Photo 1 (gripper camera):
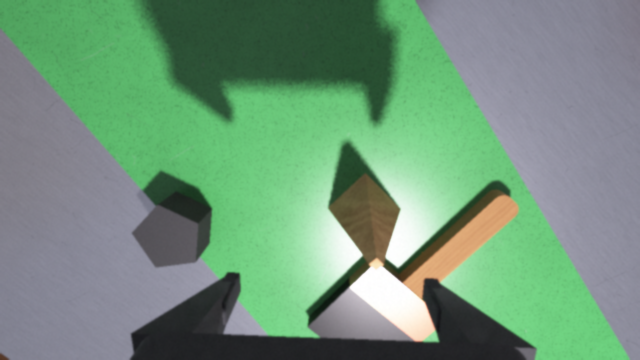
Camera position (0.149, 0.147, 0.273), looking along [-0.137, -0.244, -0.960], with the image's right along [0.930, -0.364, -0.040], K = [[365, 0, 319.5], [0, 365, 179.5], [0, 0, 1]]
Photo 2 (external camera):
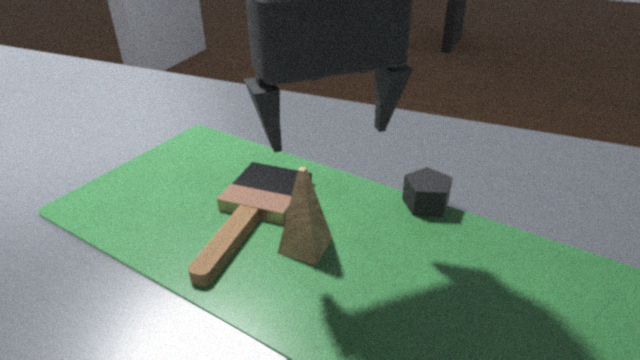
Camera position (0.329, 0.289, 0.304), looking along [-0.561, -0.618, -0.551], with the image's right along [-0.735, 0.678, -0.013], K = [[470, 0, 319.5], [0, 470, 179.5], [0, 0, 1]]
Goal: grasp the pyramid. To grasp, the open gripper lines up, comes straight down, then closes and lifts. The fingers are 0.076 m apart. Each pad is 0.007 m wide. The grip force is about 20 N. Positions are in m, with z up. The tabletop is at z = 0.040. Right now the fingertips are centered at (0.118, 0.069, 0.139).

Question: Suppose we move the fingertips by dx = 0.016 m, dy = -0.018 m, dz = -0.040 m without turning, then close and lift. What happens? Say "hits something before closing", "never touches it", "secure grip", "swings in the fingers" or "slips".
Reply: slips

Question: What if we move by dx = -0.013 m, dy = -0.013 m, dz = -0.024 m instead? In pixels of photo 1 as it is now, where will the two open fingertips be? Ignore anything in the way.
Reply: (239, 285) and (393, 290)
